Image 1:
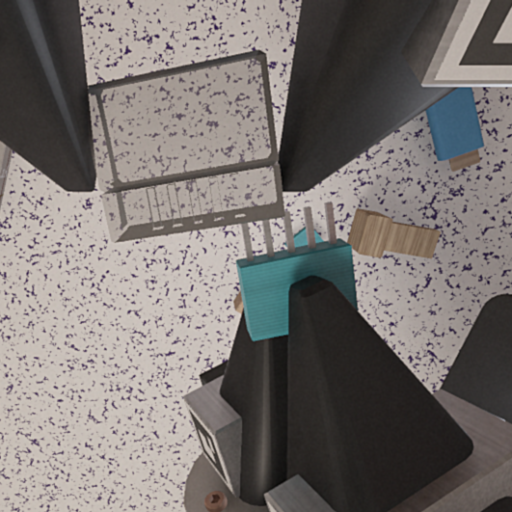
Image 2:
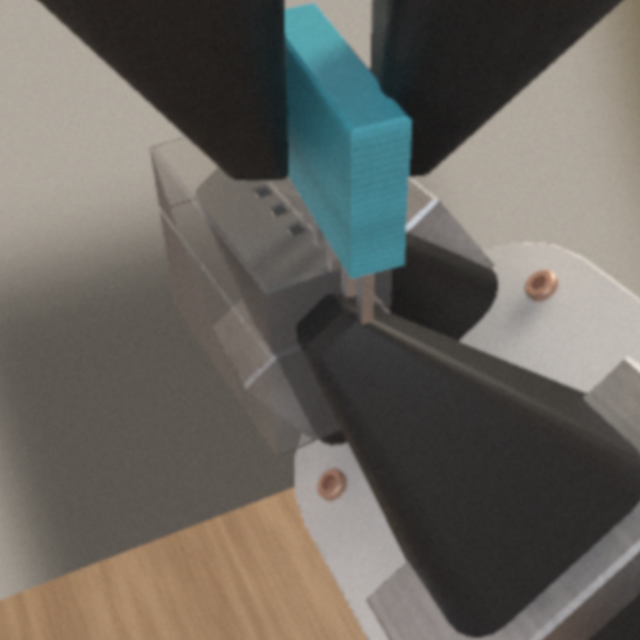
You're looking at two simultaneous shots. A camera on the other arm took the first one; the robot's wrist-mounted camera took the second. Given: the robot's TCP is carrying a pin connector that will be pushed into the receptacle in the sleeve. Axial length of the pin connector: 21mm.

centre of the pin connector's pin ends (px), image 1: [285, 211]
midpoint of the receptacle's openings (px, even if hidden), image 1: [198, 222]
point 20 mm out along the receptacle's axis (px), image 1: [216, 330]
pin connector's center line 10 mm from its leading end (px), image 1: [293, 268]
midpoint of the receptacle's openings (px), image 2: [262, 190]
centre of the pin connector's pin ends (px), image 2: [334, 267]
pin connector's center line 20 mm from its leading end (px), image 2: [331, 68]
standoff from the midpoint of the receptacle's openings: 0.5 mm
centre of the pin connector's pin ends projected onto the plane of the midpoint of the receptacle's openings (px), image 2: [334, 272]
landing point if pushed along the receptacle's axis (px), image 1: [285, 208]
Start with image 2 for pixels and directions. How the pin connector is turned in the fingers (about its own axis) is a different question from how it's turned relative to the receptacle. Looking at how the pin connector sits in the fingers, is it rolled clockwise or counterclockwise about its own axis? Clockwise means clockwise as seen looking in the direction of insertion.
counterclockwise
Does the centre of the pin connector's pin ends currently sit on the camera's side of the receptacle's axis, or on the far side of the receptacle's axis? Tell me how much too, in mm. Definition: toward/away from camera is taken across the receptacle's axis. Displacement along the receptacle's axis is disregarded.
camera's side, 12.8 mm
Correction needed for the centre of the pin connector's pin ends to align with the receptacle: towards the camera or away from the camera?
away
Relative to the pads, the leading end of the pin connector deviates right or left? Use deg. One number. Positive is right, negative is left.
1
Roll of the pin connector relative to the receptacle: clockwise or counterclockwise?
clockwise
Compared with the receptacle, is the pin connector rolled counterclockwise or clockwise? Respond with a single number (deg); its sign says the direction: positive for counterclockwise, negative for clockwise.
-9
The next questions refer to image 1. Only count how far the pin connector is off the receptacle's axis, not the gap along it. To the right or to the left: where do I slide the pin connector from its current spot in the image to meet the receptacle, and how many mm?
To the left, 14.4 mm
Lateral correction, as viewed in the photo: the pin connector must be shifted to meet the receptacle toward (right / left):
Left
